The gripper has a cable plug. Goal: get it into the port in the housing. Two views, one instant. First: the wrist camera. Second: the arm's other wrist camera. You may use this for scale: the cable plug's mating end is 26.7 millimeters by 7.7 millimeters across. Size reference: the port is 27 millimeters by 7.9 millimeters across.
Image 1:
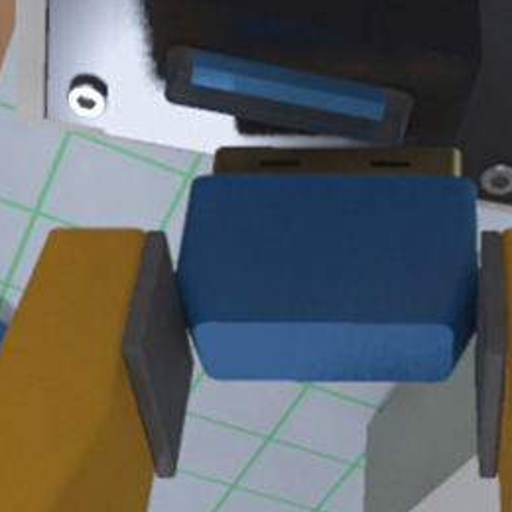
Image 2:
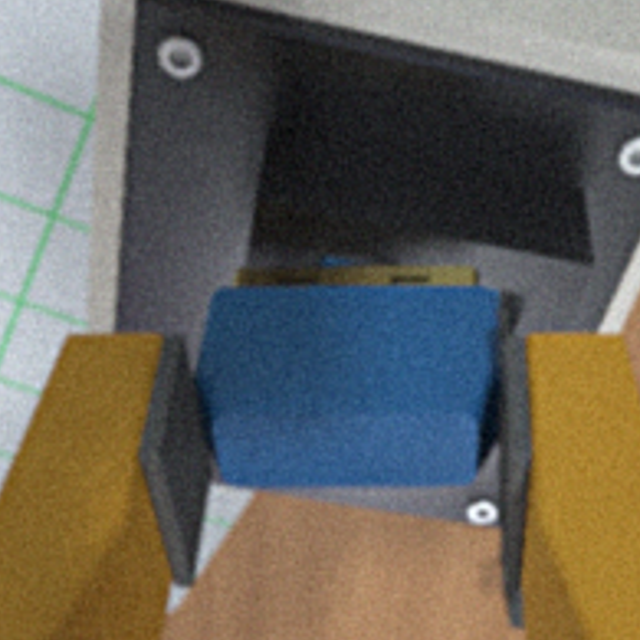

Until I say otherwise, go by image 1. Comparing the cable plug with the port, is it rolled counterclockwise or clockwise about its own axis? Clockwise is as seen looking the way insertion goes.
Counterclockwise

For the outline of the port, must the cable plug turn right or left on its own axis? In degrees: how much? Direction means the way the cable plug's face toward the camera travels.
Right, 14 deg

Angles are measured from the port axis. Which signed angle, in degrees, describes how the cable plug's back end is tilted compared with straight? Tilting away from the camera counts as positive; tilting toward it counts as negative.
+5°

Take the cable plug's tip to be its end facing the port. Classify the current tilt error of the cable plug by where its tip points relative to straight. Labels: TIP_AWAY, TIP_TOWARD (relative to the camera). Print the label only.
TIP_TOWARD

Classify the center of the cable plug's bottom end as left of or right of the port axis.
Right

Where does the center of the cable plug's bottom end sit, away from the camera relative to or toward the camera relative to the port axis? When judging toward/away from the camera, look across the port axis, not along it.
Away

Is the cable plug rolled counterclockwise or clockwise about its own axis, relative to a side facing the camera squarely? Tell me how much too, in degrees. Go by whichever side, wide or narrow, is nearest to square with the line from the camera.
Counterclockwise, 6 deg
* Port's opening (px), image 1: (288, 98)
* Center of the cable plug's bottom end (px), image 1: (338, 170)
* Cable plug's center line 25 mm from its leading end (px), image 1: (325, 351)
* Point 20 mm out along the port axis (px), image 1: (273, 221)
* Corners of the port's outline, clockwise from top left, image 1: (169, 44), (415, 94), (399, 148), (162, 102)
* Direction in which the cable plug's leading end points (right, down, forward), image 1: [0.01, -0.79, 0.61]
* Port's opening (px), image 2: (409, 298)
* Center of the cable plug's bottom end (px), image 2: (358, 293)
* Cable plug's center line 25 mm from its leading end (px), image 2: (347, 450)
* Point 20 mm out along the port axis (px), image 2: (406, 424)
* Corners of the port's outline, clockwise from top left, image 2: (301, 251), (529, 295), (510, 342), (290, 302)
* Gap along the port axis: 5.5 mm
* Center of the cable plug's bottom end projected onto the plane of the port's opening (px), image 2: (360, 261)
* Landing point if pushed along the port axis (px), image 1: (341, 138)
